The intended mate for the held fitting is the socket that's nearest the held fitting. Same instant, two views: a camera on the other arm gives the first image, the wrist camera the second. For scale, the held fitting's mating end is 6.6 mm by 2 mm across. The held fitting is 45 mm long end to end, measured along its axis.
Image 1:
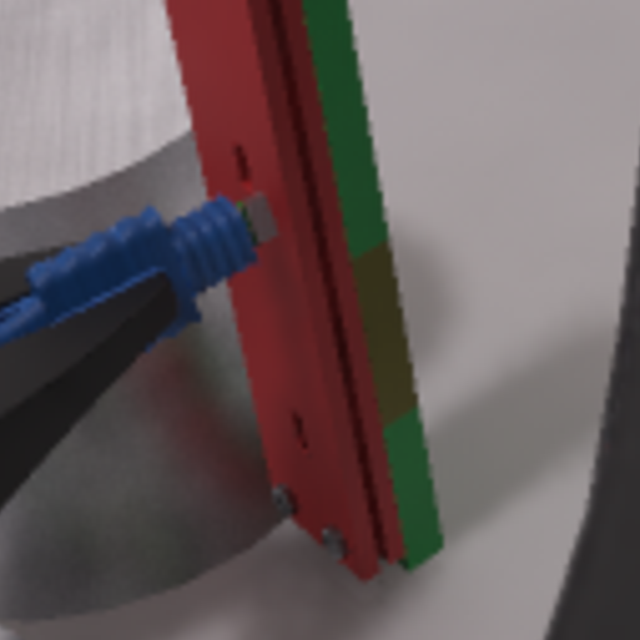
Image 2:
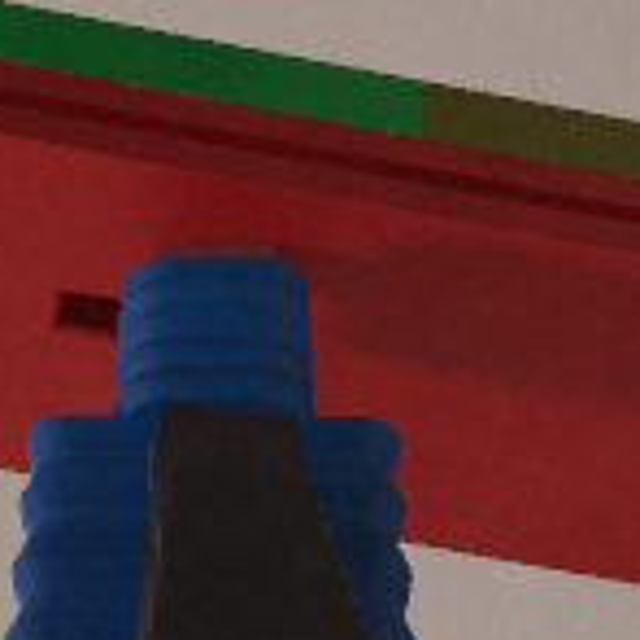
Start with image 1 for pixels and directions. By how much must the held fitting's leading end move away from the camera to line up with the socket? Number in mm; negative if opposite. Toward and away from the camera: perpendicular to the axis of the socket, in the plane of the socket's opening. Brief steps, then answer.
Image 1: tip at (269,212), socket at (242,166)
Image 2: tip at (215,256), socket at (118,321)
Let g be the gap along the axis, d the offset away from image 1's camera, and s the offset downward in image 1
s ≈ 7.6 mm
In image 1 it looks -0.4 mm out along the axis: 0.93 g + 0.37 d - 0.01 s = -0.4
In image 2 it looks 4.7 mm across the axis (right is positive): 0.61 d + 0.79 s = 4.7
Solving: g = 0.5 mm, d = -2.1 mm
Answer: 2.1

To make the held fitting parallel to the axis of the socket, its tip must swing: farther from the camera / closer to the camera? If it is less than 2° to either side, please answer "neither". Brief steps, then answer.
If it were straight, the held fitting would be seen about 68° from end-on
It's seen about 77° from end-on
Its rear end leans 77 - 68 = 9° farther from the camera, so its tip points closer to the camera
Answer: farther

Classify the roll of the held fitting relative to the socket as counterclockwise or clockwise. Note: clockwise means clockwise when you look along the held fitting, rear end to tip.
counterclockwise

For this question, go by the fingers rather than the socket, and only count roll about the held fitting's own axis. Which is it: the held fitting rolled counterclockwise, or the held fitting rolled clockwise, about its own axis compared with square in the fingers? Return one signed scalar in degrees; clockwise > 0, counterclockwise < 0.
-9
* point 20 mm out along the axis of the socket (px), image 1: (119,231)
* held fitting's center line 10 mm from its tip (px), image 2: (214,385)
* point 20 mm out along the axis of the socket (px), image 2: (70,563)
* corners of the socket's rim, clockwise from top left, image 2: (62,293), (180,315), (173,348), (57,326)
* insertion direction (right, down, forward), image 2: [0.09, -0.62, 0.78]
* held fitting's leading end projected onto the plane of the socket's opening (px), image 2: (216,251)
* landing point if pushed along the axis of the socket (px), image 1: (272,211)

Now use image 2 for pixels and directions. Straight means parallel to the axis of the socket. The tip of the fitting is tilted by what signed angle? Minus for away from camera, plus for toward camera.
+7°
